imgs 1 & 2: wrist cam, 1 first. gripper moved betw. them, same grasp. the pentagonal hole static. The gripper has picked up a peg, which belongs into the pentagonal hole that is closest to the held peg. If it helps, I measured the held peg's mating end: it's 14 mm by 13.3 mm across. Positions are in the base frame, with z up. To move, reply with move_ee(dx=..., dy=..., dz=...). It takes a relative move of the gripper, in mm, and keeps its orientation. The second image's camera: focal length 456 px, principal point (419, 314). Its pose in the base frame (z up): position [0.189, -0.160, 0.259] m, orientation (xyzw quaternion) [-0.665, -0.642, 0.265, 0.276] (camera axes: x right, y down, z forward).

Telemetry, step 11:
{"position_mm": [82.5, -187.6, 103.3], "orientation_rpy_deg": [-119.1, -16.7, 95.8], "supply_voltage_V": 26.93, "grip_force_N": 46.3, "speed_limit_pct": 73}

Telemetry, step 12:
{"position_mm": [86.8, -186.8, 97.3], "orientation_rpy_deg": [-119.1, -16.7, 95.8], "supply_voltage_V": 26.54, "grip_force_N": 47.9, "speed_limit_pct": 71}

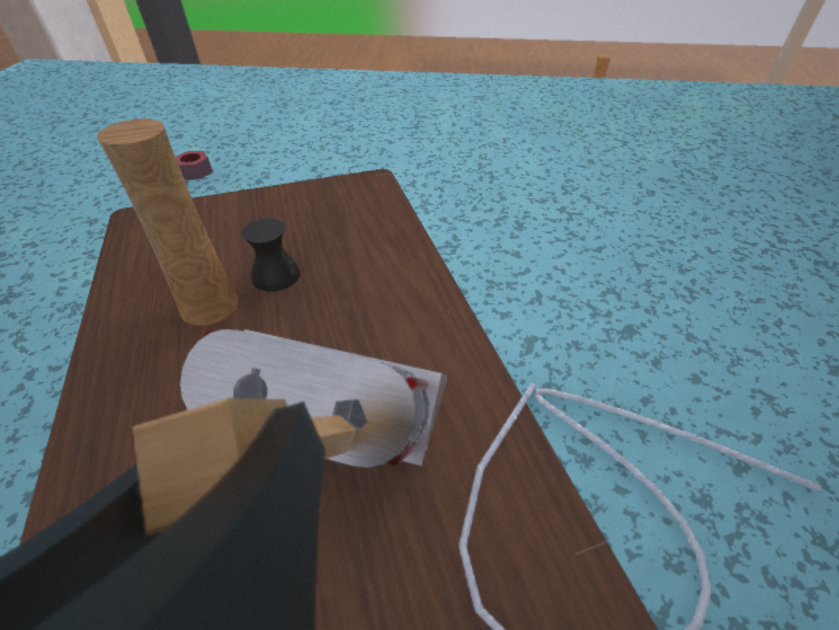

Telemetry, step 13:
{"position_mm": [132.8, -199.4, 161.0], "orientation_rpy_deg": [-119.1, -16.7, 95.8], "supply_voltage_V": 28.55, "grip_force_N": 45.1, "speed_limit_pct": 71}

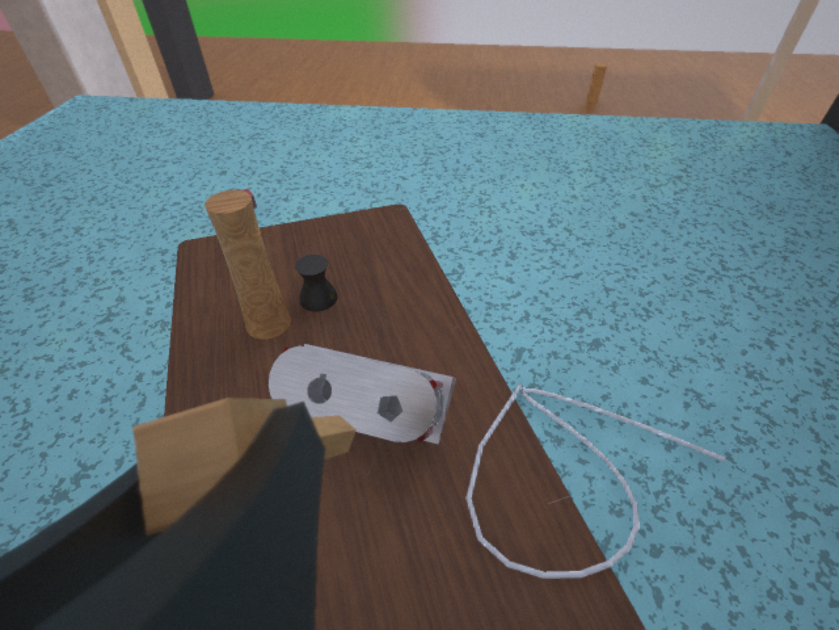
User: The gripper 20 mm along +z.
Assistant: move_ee(dx=0.0, dy=0.0, dz=20.0)
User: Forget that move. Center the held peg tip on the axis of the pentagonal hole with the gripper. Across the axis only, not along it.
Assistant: move_ee(dx=-5.5, dy=1.8, dz=4.3)
